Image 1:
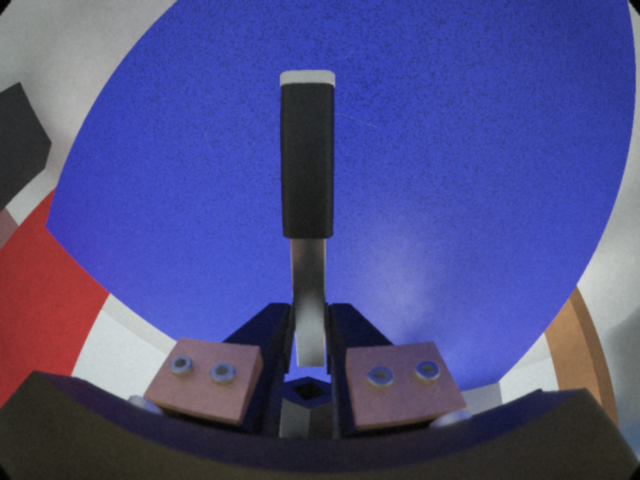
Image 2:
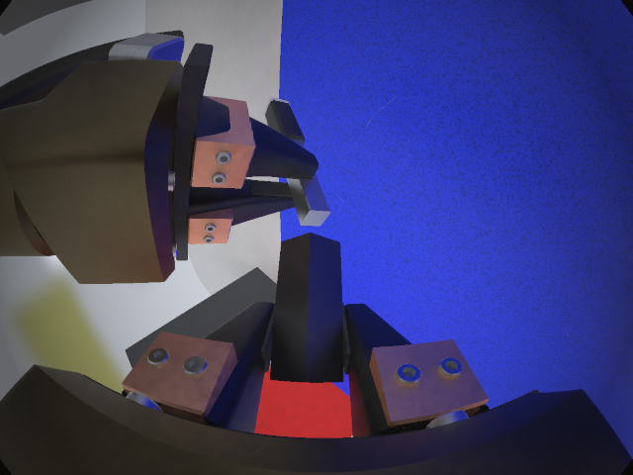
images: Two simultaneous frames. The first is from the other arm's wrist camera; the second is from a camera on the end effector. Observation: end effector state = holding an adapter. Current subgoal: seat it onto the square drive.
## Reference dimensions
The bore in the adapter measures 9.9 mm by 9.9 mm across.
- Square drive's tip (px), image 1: (311, 357)
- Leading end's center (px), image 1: (309, 390)
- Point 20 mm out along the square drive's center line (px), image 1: (312, 390)
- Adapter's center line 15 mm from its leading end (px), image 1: (306, 418)
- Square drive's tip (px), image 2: (315, 218)
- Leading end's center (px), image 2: (311, 249)
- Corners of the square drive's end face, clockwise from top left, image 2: (309, 210), (331, 211), (320, 226), (299, 225)
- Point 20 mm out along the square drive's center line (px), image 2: (331, 264)
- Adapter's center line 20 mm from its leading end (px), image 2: (309, 304)
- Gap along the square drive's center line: 13.2 mm
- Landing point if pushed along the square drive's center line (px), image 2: (301, 219)
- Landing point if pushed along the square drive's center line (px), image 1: (307, 368)
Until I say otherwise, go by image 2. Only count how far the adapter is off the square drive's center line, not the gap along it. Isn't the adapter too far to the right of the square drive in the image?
No
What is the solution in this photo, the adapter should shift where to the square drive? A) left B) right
B
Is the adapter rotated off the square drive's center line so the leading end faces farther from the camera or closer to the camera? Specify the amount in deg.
6° farther
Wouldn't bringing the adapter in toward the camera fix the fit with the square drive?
No
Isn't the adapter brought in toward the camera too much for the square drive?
Yes
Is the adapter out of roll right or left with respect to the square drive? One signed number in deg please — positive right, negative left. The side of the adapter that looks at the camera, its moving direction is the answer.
34
